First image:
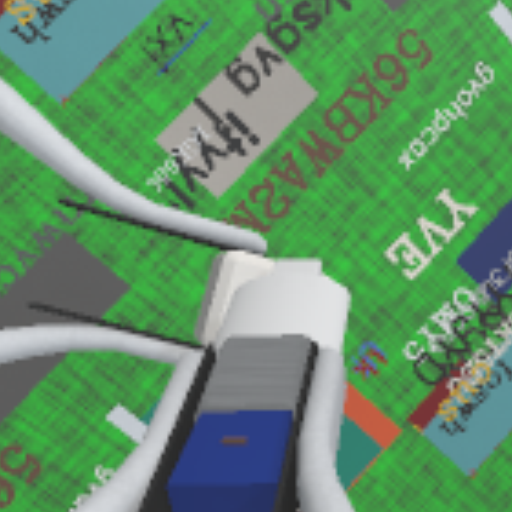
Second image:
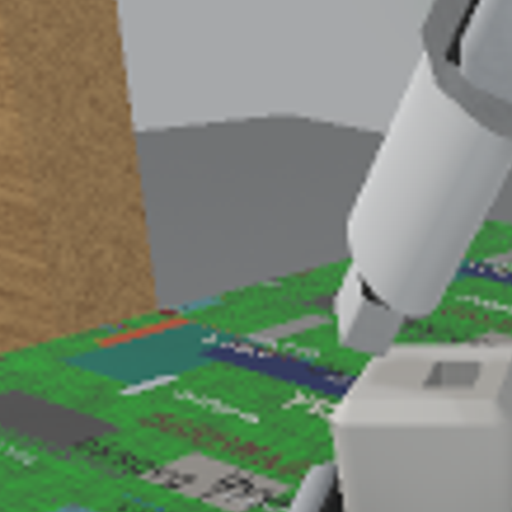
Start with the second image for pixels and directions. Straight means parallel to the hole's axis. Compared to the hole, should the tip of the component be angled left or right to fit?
Right.
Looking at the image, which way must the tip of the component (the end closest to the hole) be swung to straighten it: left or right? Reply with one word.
right
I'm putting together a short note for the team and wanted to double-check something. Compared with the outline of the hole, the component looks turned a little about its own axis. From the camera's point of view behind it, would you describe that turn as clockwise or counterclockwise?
Counterclockwise
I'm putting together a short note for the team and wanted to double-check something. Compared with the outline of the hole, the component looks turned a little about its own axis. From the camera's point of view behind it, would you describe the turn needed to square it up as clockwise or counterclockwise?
Clockwise
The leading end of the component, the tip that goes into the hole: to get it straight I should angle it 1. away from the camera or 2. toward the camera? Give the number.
2
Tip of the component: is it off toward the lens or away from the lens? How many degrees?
Away from the lens, 19°
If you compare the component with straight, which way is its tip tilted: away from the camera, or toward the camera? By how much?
Away from the camera, 19 degrees
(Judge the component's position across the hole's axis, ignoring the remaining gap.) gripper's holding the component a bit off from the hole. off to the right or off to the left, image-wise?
to the left
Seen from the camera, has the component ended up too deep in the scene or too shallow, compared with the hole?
Too deep
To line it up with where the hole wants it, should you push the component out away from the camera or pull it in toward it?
Pull in
